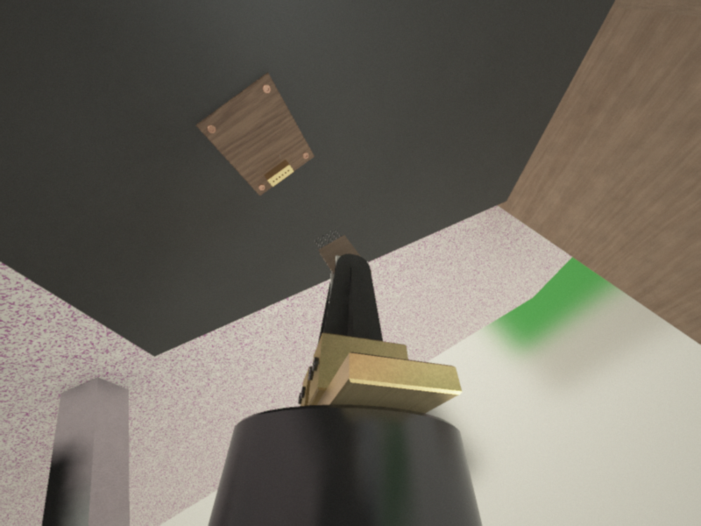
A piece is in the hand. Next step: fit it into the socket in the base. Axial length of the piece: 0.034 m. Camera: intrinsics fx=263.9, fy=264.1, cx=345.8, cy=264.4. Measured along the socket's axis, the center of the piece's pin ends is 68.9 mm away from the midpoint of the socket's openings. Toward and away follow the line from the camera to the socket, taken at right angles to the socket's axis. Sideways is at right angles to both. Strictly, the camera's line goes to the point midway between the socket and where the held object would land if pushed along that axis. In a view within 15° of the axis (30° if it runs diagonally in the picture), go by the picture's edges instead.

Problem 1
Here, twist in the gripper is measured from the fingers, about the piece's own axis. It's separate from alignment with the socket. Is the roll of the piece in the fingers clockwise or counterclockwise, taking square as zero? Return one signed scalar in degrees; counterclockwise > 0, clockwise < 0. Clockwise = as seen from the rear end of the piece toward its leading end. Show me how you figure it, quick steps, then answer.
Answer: Across its leading end, its midline runs from (314, 240) to (335, 228)
Square in the fingers, that would run from (314, 236) to (335, 232)
So it's rolled about 26° counterclockwise
So: 26

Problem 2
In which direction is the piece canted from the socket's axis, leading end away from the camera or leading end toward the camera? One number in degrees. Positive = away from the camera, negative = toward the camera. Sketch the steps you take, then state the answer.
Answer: If it were straight, the piece would be seen about 47° from end-on
It's seen about 53° from end-on
Its rear end leans 53 - 47 = 6° away from the camera, so its leading end points toward the camera
So: -6

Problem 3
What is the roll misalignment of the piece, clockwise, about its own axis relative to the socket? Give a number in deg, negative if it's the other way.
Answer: 11

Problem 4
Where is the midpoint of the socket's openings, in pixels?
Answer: (281, 176)

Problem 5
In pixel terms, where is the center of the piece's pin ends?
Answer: (325, 234)

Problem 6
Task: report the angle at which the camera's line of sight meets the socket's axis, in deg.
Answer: 33°

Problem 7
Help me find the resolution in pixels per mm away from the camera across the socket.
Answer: 1.3

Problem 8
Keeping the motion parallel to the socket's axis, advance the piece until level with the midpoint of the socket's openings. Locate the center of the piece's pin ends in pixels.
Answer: (283, 174)

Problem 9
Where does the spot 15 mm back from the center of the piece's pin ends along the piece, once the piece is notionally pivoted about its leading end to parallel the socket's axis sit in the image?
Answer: (337, 252)
